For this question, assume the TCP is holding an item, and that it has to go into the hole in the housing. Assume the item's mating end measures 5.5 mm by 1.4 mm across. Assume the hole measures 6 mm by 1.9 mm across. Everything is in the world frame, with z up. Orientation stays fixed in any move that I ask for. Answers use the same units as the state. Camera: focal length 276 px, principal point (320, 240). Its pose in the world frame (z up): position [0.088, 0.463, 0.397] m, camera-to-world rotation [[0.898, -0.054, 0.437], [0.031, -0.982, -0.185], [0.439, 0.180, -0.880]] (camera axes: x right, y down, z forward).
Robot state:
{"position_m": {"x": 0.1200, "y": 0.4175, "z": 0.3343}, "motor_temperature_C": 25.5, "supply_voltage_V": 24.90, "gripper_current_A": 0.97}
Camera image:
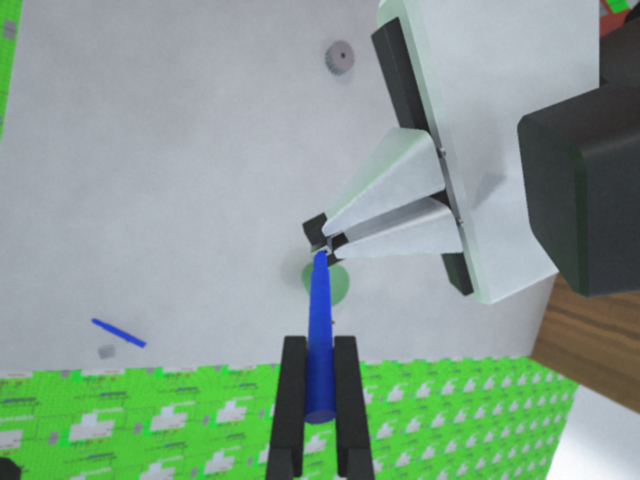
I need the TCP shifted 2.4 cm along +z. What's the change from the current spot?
{"x": 0.0000, "y": 0.0000, "z": 0.0240}
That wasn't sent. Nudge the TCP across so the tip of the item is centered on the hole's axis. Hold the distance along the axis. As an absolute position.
{"x": 0.1207, "y": 0.4165, "z": 0.3342}
